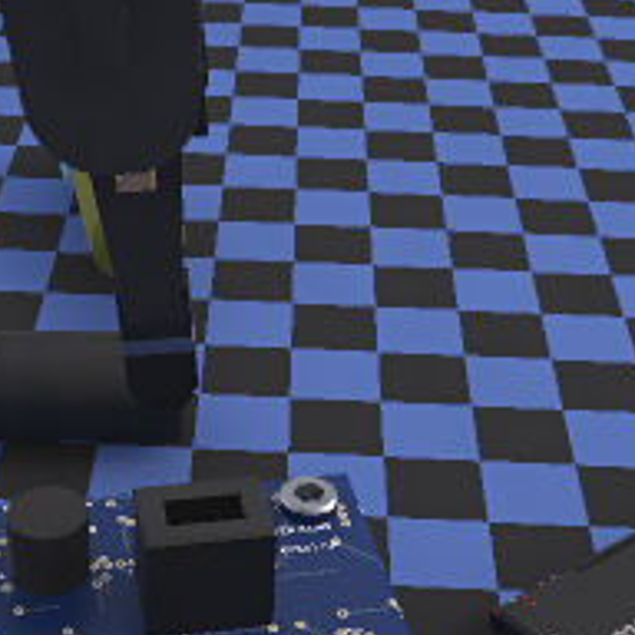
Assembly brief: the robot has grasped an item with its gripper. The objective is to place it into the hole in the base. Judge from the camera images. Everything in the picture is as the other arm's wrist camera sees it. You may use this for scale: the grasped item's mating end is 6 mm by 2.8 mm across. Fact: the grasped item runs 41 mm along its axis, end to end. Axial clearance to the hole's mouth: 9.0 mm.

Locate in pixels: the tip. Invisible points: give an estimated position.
[166, 404]

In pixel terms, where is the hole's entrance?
[203, 507]

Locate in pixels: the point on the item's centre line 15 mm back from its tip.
[149, 261]

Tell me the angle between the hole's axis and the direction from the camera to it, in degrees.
51

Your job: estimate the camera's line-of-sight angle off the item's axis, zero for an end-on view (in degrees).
51

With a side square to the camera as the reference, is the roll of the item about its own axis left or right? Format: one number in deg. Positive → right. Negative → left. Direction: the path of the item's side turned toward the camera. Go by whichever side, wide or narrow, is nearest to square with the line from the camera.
-4

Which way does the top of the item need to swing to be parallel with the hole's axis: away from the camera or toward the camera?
away

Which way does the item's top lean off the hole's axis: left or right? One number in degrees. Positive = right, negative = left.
-5

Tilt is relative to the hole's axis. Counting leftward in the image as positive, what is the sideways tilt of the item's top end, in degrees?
5°

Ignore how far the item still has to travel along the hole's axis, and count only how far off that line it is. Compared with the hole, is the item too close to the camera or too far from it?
Too far
